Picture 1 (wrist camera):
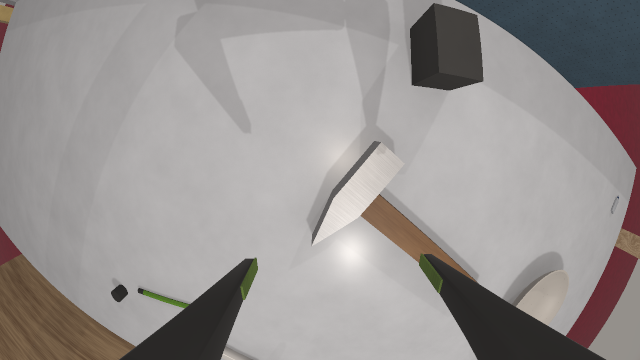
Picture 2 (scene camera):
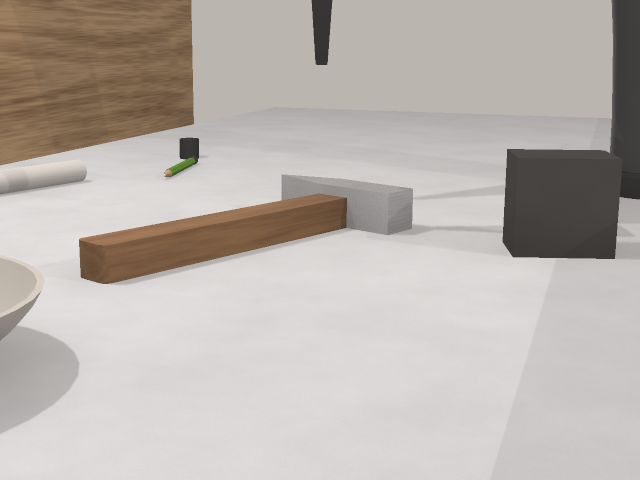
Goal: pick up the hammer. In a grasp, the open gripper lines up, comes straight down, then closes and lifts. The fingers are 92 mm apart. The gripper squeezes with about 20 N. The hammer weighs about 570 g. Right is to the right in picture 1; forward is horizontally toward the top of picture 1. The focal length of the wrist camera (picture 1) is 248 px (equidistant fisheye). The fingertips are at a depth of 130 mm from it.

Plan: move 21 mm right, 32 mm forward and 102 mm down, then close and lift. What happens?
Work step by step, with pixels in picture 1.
Open fingertips: [305, 175] and [403, 174]
Their height above the table: 8 mm
Way in: clear.
The fingers overlap it by 20 mm from their tips.
Width at the pads: 37 mm
Once gripped, the pads press on it about 25° from head-on.
Weight: about 570 g
Center of mass: [367, 197], 20 mm horizontally from the middle of where it's gripped
That's more twist than the pads can resist.
Answer: It swings in the fingers, since they grip too far from its center of mass.

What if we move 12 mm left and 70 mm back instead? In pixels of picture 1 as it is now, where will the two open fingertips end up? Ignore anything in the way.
[253, 344] and [384, 343]

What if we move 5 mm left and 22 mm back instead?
[254, 293] and [406, 290]
